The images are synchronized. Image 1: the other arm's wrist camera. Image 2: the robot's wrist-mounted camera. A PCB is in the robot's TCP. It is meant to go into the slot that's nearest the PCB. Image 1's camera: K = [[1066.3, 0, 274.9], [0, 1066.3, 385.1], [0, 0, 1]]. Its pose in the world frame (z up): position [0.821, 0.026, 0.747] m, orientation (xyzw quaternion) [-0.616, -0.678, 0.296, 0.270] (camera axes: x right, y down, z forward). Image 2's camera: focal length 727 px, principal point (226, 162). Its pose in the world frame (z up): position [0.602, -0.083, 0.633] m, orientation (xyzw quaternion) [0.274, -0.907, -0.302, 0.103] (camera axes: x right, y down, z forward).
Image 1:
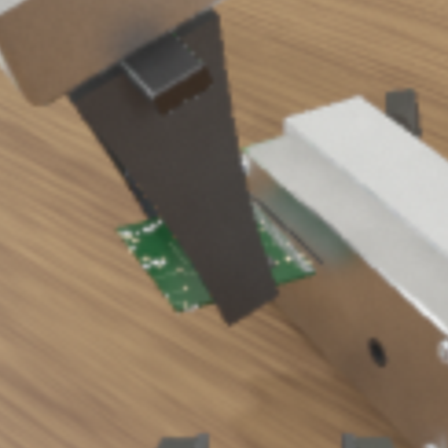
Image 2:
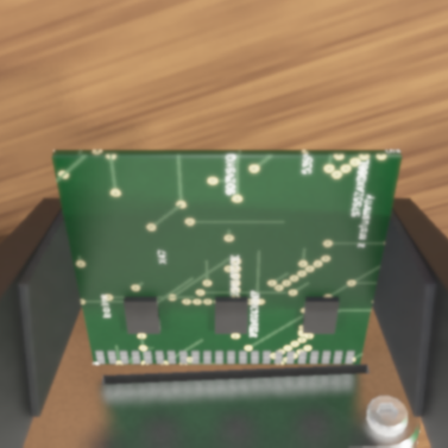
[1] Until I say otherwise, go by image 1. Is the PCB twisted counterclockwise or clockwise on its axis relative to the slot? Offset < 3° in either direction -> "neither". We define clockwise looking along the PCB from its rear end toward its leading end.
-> neither
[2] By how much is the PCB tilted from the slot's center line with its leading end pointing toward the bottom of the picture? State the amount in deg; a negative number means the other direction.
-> 4
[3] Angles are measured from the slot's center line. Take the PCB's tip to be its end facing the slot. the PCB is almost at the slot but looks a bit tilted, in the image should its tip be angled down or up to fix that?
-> its tip should be angled up.
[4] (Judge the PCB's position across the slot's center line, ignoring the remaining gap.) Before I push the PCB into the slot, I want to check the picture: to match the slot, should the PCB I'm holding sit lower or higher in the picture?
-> higher
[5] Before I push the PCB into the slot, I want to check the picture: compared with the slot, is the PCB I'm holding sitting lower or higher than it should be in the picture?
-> lower
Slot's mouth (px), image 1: (283, 226)
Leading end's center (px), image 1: (280, 233)
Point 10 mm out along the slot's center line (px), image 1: (256, 235)
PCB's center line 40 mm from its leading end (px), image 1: (164, 264)
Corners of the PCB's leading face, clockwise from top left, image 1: (247, 196), (316, 270), (315, 274), (247, 200)
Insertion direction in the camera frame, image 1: [0.86, -0.35, 0.38]
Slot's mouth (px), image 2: (235, 374)
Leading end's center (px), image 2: (226, 361)
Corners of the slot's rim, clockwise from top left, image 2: (103, 375), (367, 363), (369, 373), (101, 384)
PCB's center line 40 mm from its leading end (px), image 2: (226, 188)
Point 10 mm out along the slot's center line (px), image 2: (233, 336)
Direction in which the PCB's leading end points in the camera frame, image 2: [0.00, 0.76, 0.65]
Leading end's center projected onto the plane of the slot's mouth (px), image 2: (227, 368)
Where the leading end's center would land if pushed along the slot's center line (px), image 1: (286, 231)
